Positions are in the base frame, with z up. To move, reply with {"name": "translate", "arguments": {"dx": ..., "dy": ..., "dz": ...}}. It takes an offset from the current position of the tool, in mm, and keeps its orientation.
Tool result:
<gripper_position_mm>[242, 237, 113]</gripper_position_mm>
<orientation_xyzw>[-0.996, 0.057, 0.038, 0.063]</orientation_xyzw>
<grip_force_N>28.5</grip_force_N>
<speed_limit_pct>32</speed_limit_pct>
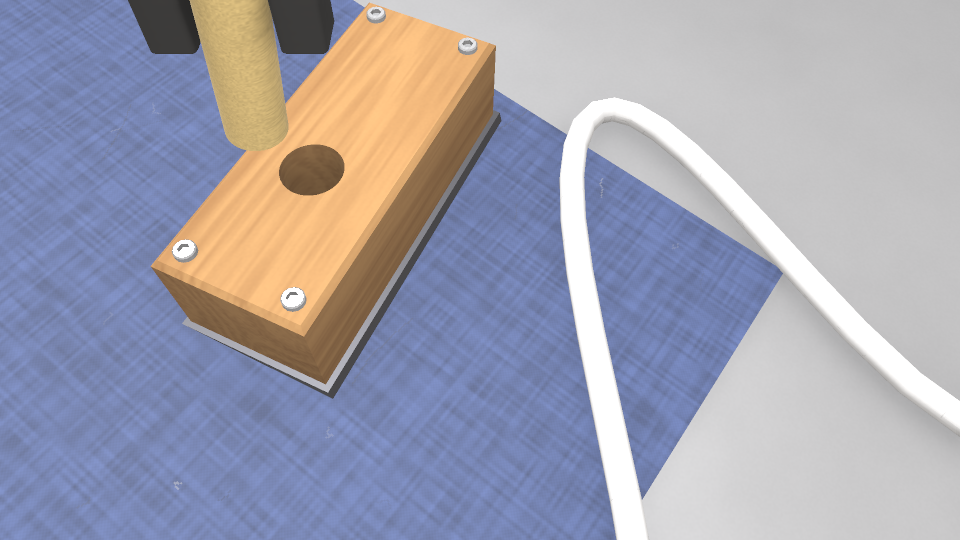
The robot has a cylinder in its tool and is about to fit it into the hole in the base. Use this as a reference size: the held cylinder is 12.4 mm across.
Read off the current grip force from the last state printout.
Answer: 28.5 N
